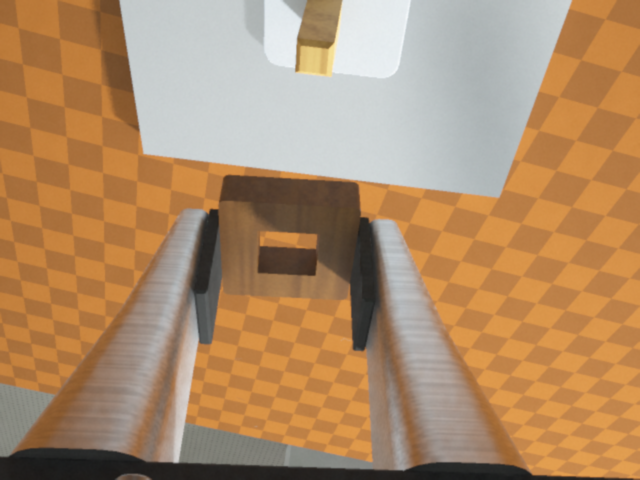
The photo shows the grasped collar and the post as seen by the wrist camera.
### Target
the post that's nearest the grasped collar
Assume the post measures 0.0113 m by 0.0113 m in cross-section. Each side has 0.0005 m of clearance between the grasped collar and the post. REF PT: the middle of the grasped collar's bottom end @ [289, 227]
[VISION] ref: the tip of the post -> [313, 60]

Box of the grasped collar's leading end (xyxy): [222, 173, 359, 273]
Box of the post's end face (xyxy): [299, 45, 328, 74]
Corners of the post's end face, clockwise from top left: [300, 45], [328, 49], [326, 74], [299, 71]
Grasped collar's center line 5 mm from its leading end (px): [288, 243]
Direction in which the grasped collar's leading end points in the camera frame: [0.00, -0.70, 0.71]
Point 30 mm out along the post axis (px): [301, 115]
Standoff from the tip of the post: 72.5 mm
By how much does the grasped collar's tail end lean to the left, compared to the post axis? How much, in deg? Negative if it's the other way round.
-6
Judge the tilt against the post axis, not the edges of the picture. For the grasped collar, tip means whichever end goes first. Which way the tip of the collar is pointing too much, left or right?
It points too much to the left.
